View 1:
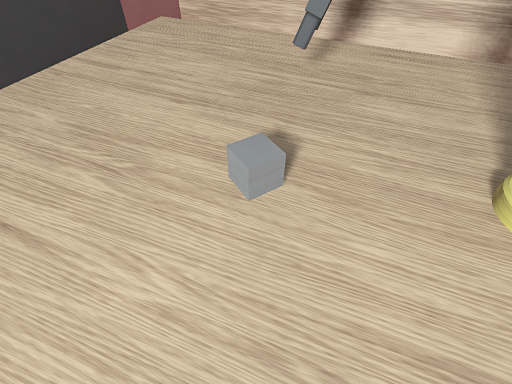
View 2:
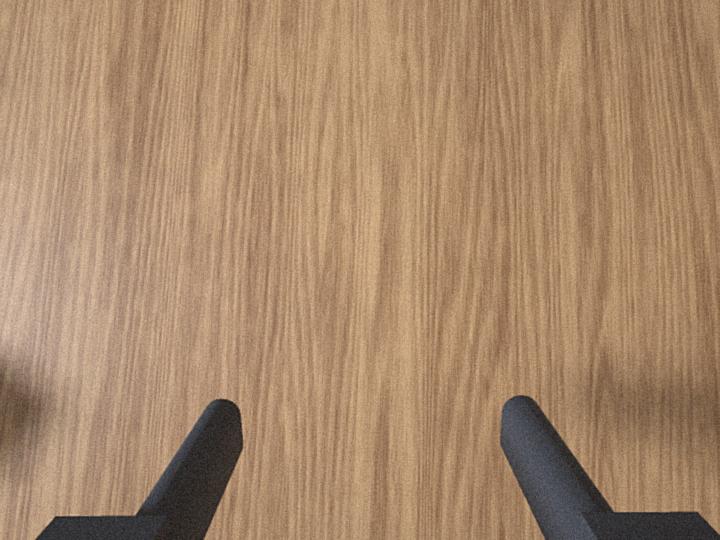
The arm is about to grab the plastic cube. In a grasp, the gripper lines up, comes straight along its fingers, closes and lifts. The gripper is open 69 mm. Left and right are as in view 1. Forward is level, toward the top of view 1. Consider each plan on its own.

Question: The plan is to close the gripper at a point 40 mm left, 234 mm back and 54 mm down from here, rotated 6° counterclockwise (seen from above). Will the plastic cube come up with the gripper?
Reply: No.

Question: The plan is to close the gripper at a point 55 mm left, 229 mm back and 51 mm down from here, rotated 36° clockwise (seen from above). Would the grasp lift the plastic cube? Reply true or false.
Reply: true

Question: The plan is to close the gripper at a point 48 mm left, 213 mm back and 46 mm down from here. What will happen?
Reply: It slips out as the fingers close.

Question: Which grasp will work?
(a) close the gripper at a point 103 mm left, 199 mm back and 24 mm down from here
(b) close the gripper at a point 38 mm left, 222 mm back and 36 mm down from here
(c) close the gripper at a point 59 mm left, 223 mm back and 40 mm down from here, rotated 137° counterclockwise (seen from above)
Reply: (c)

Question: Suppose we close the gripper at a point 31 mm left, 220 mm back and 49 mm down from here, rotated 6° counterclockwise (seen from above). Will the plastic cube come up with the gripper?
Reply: No.

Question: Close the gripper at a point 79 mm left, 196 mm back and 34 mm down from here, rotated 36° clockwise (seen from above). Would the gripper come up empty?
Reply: No

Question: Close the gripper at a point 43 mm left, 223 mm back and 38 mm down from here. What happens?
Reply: A finger catches its edge, and pushes it aside.
